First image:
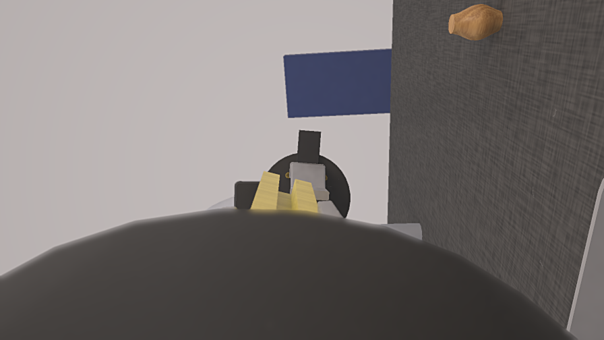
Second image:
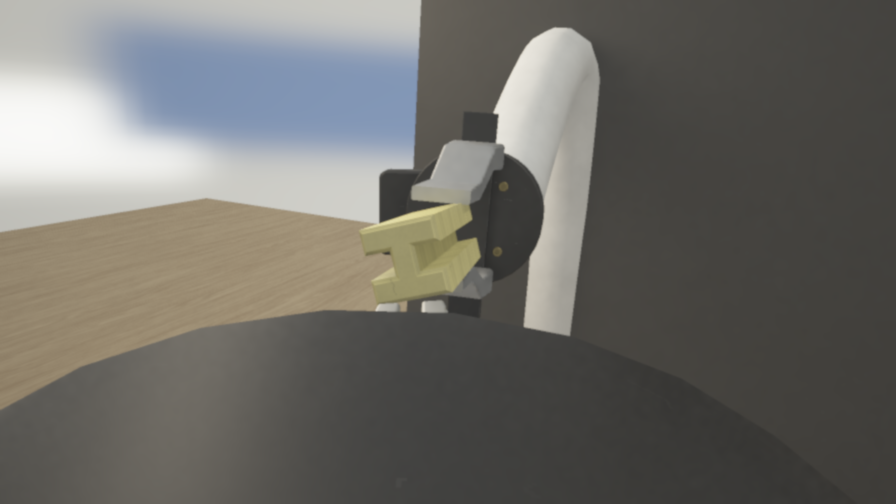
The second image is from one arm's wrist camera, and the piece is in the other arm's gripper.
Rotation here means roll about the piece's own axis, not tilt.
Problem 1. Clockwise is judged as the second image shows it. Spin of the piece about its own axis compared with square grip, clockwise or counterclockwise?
counterclockwise
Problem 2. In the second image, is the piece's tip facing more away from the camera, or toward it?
toward
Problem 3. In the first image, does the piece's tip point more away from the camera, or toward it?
away
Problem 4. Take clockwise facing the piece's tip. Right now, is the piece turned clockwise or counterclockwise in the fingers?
counterclockwise
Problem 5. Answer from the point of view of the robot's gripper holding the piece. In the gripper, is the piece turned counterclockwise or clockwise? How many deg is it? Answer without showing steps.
clockwise, 18°
